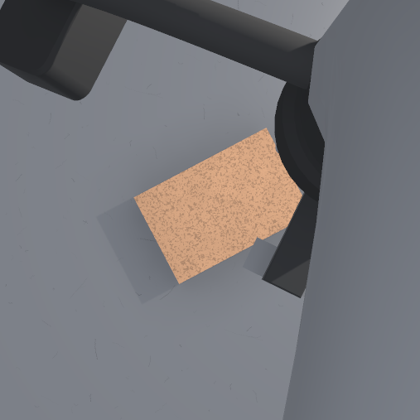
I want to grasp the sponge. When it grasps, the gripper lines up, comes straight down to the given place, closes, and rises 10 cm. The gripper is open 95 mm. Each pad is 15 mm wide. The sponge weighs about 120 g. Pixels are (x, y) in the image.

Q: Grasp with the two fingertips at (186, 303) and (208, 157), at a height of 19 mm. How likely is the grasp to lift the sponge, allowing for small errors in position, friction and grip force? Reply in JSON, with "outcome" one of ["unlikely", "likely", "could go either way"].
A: {"outcome": "could go either way"}
